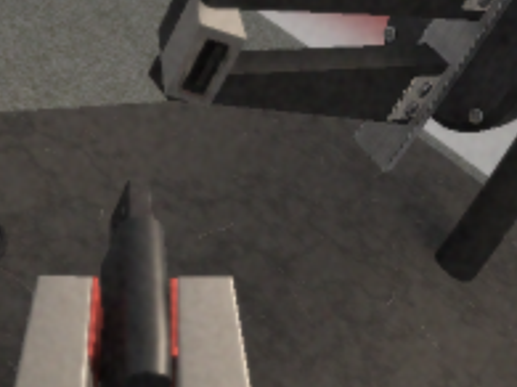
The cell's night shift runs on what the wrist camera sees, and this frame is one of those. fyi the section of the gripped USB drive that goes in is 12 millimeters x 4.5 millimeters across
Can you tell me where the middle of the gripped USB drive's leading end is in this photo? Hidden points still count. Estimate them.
(129, 202)

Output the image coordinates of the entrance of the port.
(205, 67)

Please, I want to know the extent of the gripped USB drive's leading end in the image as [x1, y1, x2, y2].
[109, 178, 150, 225]

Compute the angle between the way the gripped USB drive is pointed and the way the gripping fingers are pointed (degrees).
7°

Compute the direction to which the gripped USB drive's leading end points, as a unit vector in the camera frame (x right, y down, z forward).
[-0.06, -0.55, 0.84]

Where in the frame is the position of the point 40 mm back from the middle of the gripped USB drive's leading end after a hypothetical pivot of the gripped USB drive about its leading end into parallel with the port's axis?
(138, 379)

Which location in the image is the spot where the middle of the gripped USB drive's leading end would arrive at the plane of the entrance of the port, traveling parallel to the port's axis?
(127, 163)

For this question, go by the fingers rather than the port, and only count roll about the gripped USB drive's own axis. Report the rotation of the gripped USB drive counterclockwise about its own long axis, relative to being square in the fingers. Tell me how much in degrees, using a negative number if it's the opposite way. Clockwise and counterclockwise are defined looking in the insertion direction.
-20

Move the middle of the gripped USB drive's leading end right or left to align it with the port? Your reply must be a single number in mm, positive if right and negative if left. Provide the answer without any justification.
17.2

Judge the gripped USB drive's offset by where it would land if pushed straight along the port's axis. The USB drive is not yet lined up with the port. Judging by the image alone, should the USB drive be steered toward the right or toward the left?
Toward the right

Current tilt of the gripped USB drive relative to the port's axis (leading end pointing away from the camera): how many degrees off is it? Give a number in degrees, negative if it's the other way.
1

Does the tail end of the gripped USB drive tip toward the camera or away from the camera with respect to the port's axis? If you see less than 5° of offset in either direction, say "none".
none

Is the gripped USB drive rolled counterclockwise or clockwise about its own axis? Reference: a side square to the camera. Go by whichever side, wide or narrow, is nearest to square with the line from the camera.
clockwise

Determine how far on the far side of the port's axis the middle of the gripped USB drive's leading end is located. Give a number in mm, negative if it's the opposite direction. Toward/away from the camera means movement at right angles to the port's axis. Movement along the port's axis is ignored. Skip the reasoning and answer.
21.9

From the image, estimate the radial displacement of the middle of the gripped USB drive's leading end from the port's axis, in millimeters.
27.8 mm
